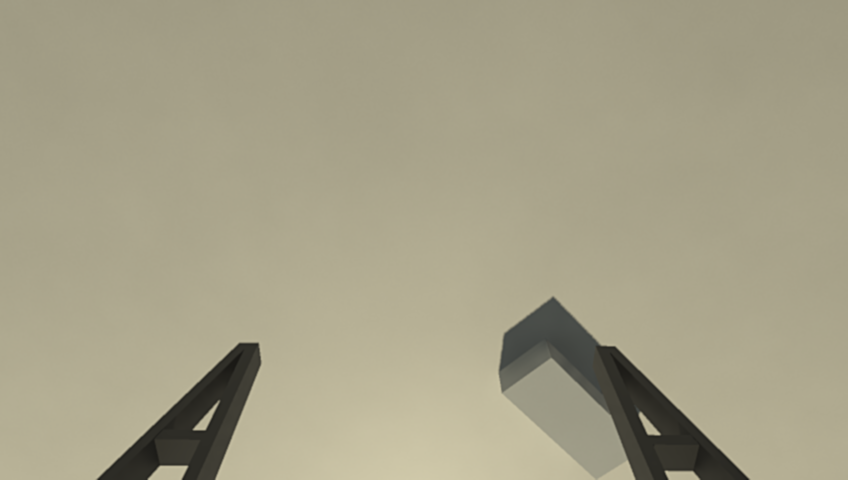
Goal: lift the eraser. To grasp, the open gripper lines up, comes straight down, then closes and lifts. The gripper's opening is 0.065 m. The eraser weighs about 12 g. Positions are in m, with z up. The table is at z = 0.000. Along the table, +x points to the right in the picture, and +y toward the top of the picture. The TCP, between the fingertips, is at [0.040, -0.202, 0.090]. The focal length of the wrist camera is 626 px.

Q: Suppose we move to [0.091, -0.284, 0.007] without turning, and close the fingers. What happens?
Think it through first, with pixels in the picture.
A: Open fingertips: [476, 408] and [652, 410]
Their height above the table: 0.007 m
Way in: clear.
The fingers overlap it by 0.005 m from their tips.
Width at the pads: 0.034 m
Once gripped, the pads press on it about 20° from head-on.
Weight: about 12 g
Center of mass: [571, 410], 0.002 m horizontally from the middle of where it's gripped
The pads can hold that.
Answer: It's held firmly, and lifts cleanly.

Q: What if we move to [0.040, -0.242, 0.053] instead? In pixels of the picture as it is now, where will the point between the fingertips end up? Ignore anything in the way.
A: [427, 394]
